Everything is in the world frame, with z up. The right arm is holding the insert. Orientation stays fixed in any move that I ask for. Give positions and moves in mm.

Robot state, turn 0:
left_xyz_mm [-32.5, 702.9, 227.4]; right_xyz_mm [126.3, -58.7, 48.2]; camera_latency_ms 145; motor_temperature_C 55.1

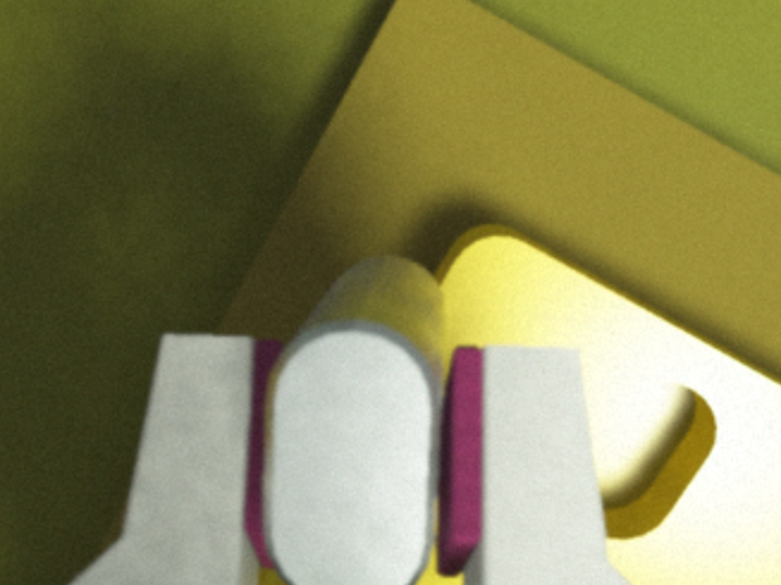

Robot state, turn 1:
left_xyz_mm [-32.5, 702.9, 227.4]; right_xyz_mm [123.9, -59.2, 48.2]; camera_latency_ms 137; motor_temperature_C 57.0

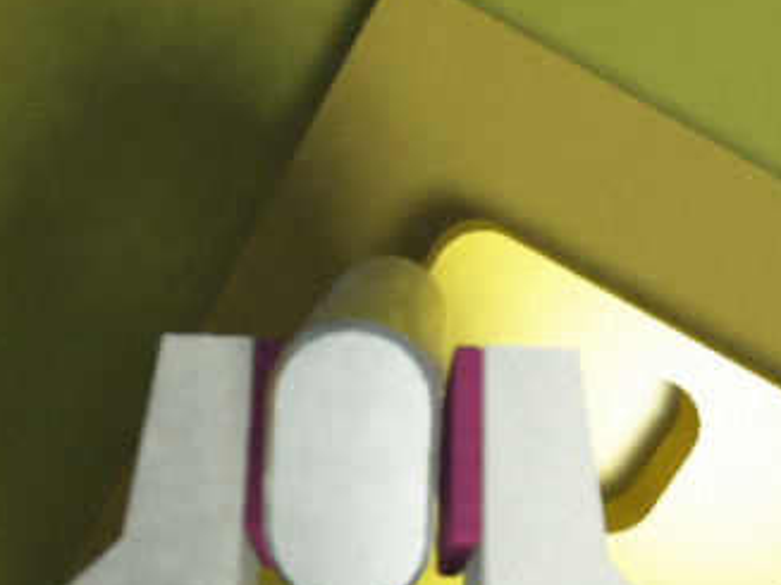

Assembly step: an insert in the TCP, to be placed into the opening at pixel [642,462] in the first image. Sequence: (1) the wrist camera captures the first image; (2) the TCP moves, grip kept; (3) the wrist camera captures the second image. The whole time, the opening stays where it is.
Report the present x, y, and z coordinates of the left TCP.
[-32.5, 702.9, 227.4]

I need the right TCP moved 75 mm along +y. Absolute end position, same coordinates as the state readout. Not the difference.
[123.9, 15.8, 48.2]

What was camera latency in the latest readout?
137 ms
